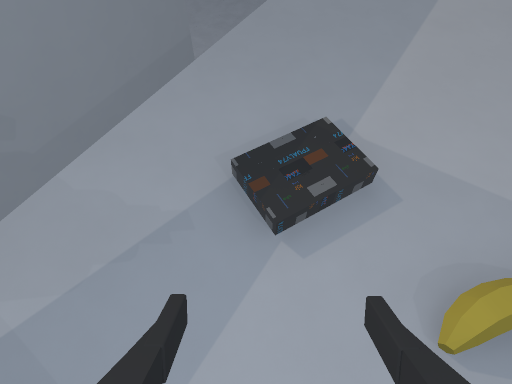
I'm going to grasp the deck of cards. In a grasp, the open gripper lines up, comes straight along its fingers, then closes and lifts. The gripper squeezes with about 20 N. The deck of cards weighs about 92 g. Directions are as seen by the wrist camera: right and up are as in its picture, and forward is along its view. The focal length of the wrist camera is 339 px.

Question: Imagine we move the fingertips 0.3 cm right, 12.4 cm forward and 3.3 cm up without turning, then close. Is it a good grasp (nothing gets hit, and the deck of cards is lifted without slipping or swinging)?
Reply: No
